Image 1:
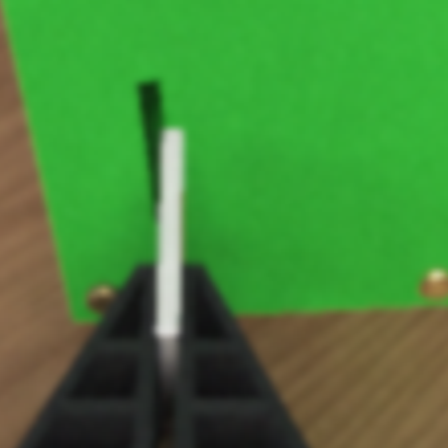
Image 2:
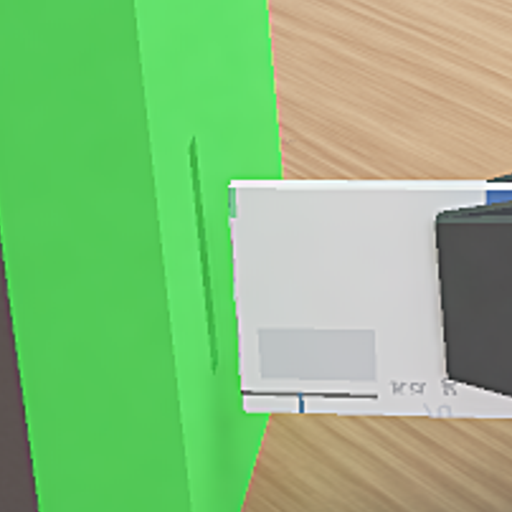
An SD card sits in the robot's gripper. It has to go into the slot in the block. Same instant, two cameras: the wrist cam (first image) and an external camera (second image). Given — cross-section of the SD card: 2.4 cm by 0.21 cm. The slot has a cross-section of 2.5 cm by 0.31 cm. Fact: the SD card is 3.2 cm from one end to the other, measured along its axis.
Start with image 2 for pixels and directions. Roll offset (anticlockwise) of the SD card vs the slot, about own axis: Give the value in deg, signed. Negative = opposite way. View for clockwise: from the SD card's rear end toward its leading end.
-4

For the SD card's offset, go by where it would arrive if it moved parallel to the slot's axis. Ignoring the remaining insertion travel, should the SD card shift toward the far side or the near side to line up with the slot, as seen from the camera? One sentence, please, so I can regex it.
It should shift toward the near side.

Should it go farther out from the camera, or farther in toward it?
Farther in toward the camera, 4.1 mm.

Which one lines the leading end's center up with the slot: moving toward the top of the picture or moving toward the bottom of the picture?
Up

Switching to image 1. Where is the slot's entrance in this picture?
(157, 156)

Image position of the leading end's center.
(174, 198)

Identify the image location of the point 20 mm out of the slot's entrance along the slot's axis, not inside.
(152, 270)

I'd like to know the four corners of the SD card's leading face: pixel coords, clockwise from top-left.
(164, 129), (181, 129), (183, 260), (168, 260)

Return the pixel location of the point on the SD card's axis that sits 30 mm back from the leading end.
(170, 386)

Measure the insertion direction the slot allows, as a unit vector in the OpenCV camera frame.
[0.00, -0.67, 0.74]

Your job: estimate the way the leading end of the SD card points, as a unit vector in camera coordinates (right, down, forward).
[0.00, -0.68, 0.73]

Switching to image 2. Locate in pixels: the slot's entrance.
(204, 257)

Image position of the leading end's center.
(236, 296)

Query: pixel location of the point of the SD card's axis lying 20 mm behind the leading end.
(439, 300)

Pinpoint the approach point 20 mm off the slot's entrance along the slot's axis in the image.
(408, 257)

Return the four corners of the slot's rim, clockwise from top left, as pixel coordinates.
(194, 133), (218, 361), (213, 376), (188, 147)

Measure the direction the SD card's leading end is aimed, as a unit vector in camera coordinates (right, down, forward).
[-0.98, 0.00, 0.19]

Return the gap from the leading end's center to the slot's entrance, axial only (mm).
2.4 mm

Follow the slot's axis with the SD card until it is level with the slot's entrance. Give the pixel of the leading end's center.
(212, 296)

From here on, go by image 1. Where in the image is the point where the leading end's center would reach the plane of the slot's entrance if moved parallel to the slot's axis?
(174, 185)

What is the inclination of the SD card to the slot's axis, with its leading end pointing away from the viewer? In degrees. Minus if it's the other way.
-1

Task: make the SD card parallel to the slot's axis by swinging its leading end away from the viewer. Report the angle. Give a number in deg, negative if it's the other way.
1
